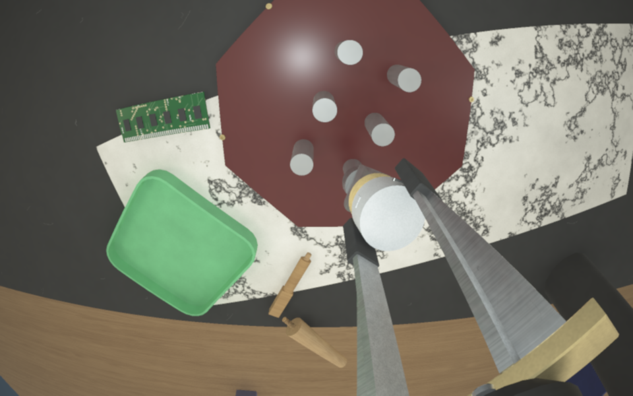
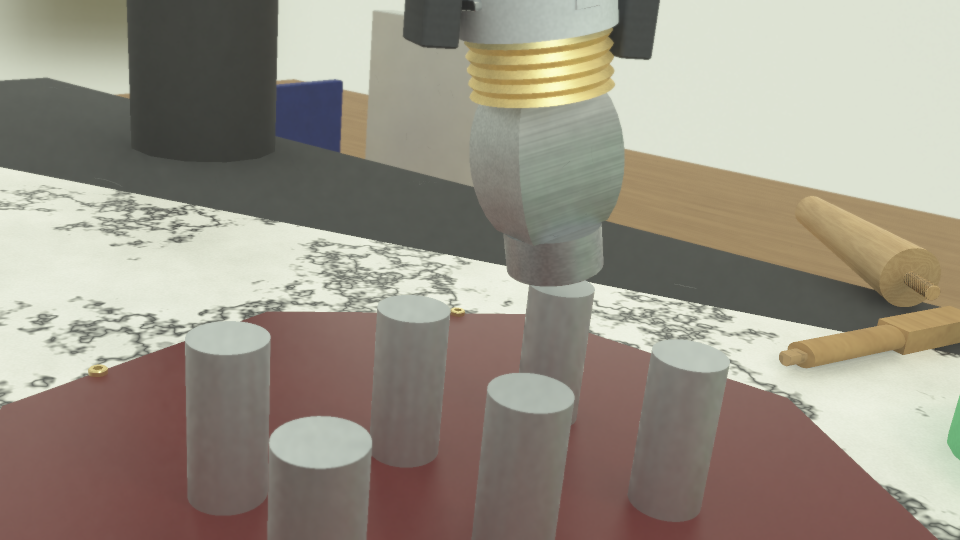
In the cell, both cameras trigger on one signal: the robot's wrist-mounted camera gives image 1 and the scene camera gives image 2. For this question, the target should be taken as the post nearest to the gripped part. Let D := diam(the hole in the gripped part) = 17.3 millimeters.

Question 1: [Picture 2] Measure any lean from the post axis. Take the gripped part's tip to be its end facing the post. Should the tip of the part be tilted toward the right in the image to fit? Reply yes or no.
no
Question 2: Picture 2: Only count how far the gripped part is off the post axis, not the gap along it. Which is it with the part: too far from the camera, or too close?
Too close to the camera, 6 mm.
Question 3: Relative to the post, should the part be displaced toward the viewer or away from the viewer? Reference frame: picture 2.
Away from the viewer
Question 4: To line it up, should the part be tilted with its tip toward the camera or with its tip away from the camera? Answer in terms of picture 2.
Tilt it 5.4° with its tip toward the camera.
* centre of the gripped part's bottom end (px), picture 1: (358, 181)
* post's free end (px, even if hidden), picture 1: (357, 186)
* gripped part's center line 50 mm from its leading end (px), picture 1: (379, 204)
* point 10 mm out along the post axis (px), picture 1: (359, 192)
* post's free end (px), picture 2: (562, 285)
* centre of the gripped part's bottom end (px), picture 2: (554, 266)
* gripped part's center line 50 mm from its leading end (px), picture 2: (539, 52)
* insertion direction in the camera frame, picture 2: [-0.09, 0.94, 0.33]
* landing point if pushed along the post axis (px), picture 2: (551, 292)
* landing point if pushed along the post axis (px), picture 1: (357, 177)
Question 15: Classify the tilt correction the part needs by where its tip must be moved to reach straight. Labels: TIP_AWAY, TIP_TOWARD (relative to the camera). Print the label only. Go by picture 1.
TIP_TOWARD
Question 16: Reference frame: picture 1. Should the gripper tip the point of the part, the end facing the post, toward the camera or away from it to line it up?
Toward the camera
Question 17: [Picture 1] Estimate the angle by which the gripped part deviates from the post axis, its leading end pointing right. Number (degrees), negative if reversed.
-9.3
